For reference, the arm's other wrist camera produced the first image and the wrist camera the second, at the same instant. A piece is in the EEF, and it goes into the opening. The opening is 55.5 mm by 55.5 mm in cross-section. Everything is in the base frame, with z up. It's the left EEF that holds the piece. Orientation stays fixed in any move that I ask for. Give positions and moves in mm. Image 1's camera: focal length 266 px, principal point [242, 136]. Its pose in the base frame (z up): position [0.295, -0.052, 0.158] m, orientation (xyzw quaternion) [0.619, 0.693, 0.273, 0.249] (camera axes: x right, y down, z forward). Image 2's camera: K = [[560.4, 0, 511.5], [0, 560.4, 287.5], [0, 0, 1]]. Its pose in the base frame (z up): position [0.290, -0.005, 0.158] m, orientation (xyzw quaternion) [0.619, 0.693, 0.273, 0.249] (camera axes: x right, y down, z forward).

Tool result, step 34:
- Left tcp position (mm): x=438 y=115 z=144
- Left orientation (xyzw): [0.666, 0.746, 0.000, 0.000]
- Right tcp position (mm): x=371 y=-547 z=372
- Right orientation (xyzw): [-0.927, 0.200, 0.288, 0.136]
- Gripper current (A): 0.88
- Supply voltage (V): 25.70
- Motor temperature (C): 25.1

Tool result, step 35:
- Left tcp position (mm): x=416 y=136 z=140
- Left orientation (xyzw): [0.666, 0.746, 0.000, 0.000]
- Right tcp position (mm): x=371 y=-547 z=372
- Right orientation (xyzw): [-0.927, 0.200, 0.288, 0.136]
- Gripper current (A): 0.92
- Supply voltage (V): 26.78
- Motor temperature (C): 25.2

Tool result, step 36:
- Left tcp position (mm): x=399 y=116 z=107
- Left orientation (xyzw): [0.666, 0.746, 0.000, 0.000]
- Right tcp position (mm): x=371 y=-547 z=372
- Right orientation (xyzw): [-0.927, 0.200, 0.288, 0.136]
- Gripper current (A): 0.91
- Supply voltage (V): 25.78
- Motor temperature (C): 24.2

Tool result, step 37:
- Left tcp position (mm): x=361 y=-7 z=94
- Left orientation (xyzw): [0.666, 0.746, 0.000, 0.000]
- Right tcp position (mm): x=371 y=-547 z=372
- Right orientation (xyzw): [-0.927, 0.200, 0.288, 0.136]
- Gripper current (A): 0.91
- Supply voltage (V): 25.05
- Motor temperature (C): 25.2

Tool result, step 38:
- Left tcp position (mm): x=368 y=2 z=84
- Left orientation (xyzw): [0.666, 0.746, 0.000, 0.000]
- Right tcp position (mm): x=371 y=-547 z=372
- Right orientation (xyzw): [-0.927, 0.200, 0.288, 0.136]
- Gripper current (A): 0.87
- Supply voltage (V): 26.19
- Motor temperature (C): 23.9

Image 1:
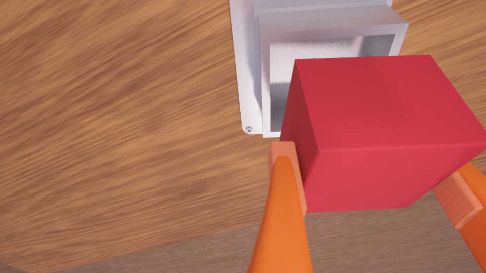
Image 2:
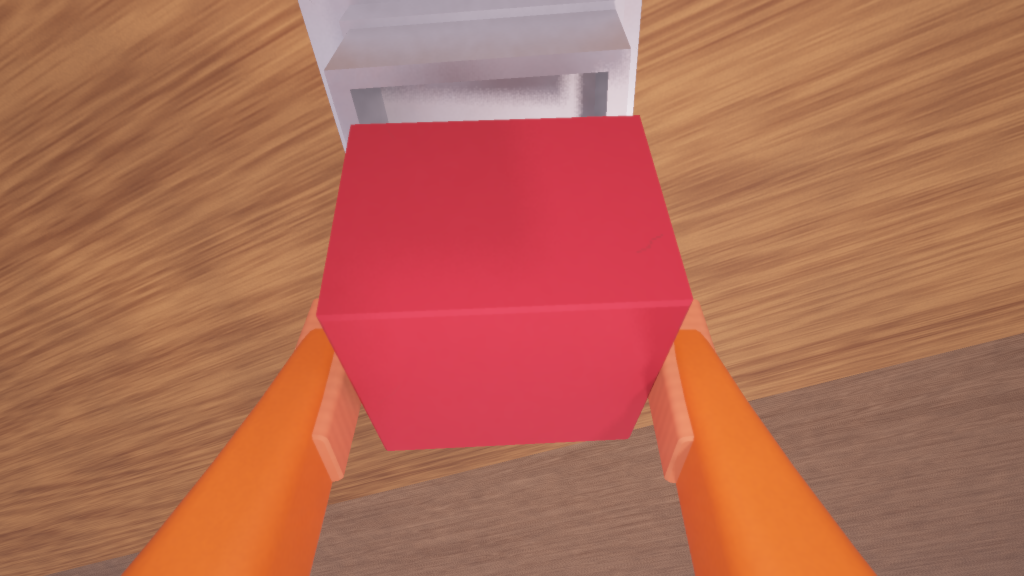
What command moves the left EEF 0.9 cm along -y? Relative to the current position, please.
x=0 y=-9 z=0
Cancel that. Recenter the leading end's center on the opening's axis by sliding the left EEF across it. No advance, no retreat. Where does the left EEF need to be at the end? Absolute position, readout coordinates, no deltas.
x=375 y=0 z=84
